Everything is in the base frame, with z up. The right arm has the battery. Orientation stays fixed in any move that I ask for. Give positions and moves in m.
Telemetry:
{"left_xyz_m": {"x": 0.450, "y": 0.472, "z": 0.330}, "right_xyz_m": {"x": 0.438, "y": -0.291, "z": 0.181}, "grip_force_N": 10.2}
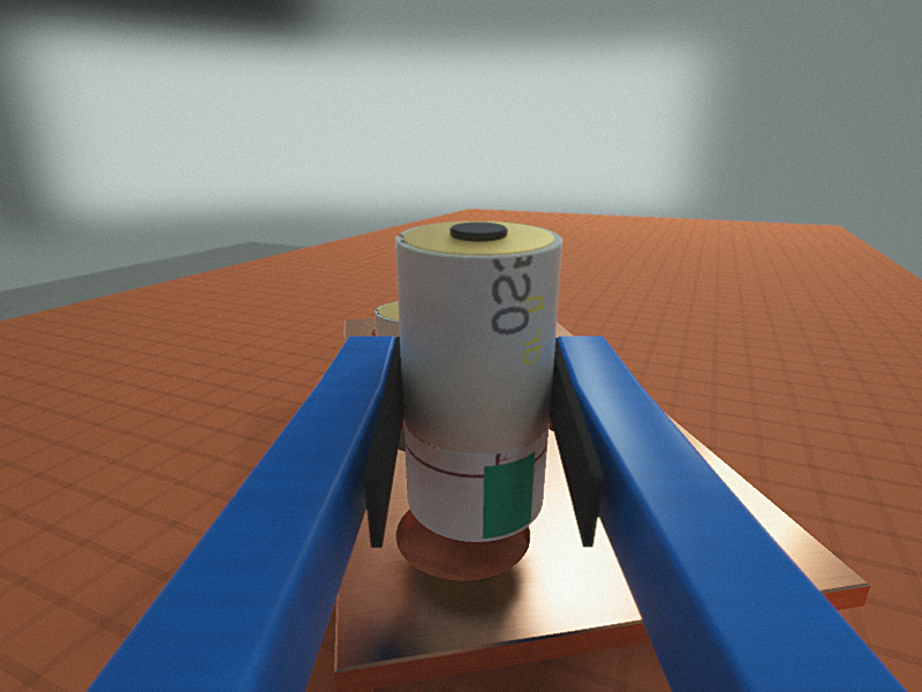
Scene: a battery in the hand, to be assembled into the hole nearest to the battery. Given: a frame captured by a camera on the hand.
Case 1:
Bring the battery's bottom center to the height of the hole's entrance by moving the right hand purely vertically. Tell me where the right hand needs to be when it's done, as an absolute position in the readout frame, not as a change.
{"x": 0.438, "y": -0.291, "z": 0.172}
